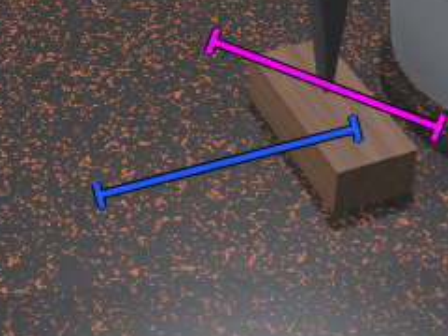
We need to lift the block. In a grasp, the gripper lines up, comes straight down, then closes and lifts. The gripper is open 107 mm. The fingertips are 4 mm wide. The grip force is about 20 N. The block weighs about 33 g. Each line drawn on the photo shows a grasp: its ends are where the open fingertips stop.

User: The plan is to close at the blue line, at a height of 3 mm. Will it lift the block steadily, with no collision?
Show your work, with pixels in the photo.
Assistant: Open fingertips: [99, 195] and [355, 128]
Way in: a finger hits the block at [361, 98].
Answer: No.
